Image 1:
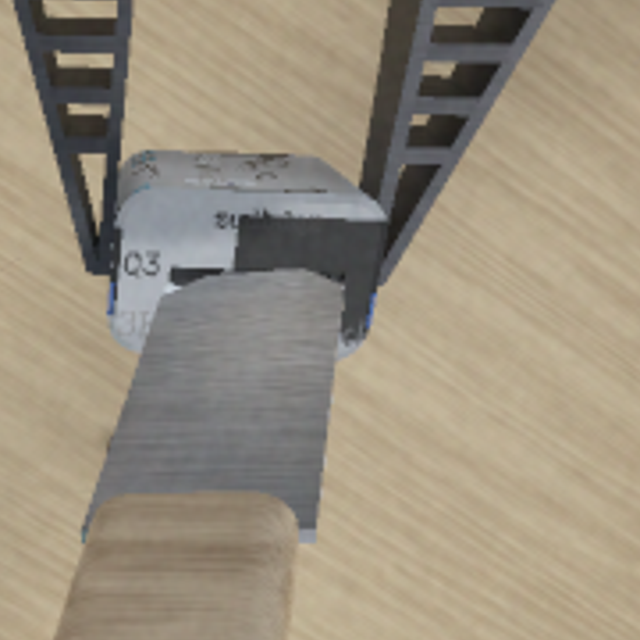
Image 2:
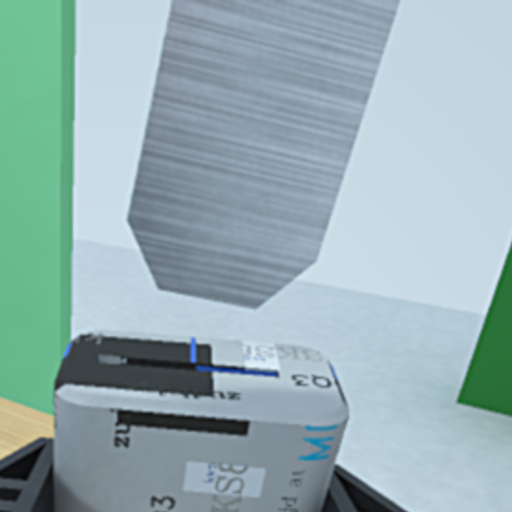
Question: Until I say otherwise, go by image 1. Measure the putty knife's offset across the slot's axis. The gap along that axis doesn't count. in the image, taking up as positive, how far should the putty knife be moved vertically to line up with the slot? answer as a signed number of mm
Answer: -2.7 mm
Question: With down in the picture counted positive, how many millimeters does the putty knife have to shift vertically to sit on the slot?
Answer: 2.7 mm
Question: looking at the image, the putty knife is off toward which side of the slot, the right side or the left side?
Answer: the left side
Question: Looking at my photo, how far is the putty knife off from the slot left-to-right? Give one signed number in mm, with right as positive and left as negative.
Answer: -1.4 mm
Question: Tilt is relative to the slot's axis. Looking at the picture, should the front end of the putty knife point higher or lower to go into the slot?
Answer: lower
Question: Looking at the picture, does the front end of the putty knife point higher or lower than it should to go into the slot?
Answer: higher
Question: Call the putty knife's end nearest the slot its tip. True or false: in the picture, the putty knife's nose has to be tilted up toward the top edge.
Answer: False
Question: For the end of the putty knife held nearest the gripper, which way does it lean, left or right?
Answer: left
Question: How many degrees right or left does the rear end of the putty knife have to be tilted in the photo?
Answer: 8.3° right.
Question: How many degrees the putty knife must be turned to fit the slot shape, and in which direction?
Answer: 8.9° clockwise
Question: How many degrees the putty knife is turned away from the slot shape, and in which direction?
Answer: 8.9° counterclockwise
